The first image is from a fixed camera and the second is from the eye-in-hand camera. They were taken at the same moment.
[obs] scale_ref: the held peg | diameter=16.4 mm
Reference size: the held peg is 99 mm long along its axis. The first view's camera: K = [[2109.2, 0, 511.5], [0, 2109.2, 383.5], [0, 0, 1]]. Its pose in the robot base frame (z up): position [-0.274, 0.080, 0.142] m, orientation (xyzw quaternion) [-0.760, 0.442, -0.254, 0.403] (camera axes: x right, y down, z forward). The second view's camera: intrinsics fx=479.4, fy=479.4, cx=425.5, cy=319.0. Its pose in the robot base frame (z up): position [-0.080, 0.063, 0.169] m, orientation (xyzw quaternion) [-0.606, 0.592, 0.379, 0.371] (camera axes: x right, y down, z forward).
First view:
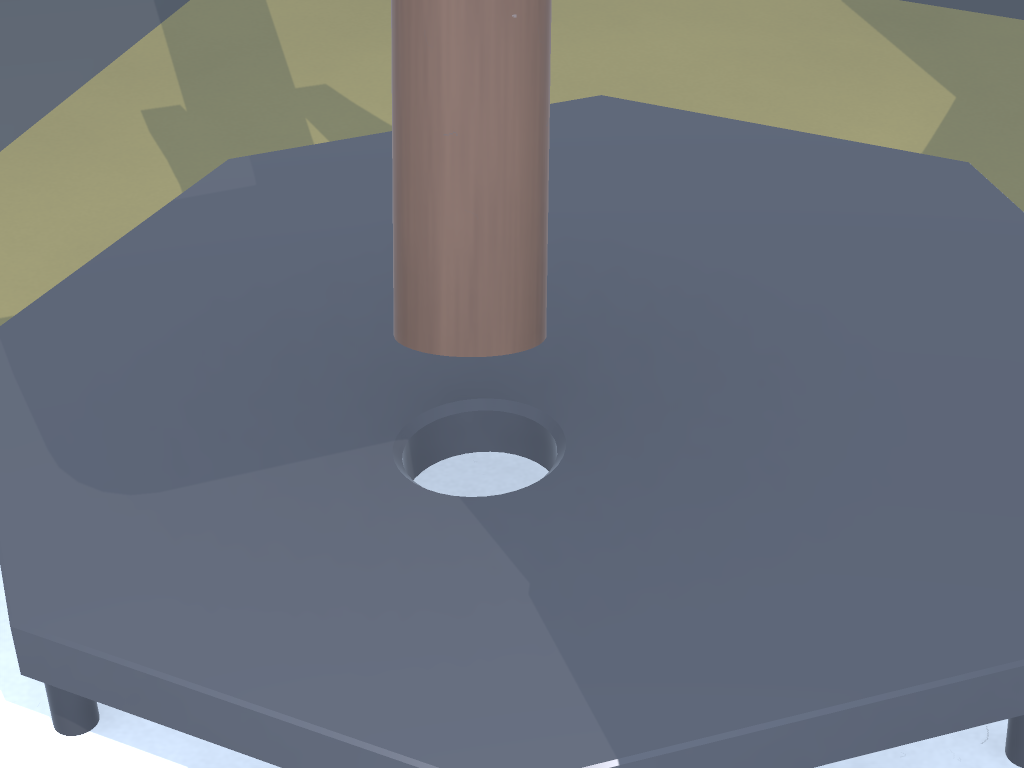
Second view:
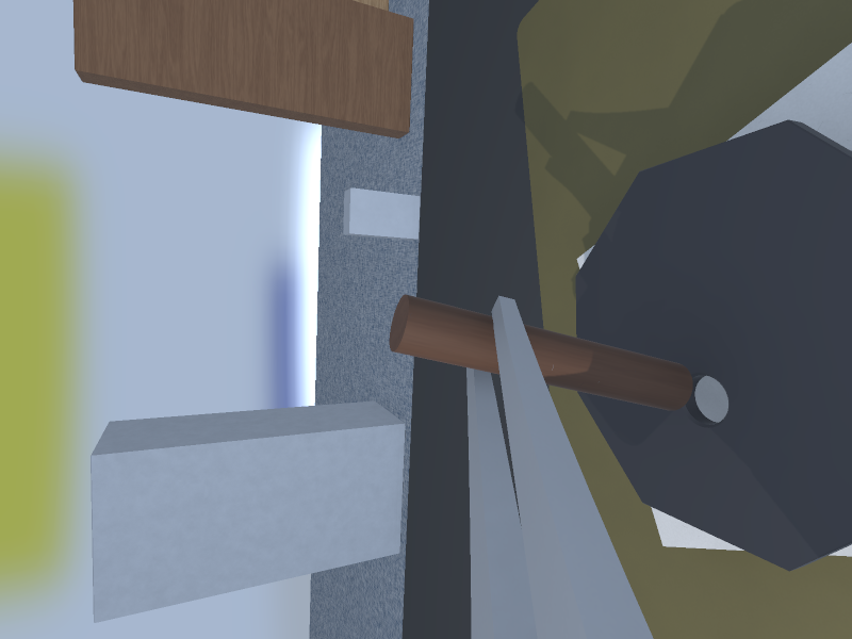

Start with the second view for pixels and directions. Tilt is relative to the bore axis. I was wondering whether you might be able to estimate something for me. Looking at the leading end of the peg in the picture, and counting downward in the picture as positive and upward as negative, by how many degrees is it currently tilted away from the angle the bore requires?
+15°
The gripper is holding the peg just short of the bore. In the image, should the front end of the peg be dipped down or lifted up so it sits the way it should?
up
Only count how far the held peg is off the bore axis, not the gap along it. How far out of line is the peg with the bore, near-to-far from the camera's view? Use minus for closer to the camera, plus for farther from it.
+1.9 mm
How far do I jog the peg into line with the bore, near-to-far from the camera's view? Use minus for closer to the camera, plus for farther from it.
-1.9 mm
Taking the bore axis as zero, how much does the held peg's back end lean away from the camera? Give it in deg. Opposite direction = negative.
0
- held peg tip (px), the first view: (470, 334)
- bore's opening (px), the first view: (479, 445)
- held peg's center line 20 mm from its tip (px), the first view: (470, 151)
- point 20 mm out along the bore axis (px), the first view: (468, 285)
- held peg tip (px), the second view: (672, 386)
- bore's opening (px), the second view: (703, 399)
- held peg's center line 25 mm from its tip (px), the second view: (612, 372)
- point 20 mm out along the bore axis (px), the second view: (659, 405)
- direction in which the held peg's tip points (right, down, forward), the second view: [0.93, 0.22, 0.30]
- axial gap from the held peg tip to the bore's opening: 10.5 mm
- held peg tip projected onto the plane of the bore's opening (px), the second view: (694, 384)
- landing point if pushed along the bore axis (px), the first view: (475, 415)
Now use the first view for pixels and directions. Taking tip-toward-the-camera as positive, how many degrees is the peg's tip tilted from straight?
14 degrees
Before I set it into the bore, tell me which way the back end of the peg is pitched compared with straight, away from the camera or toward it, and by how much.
Away from the camera by 14°
